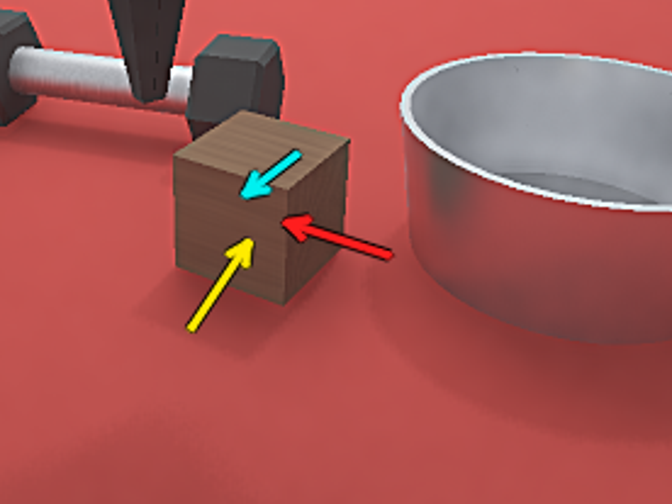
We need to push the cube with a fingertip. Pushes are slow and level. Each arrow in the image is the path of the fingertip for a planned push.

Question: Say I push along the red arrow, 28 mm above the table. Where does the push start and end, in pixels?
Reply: From (388, 255) to (286, 222)

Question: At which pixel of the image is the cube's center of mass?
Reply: (261, 202)

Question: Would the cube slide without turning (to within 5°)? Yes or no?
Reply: No
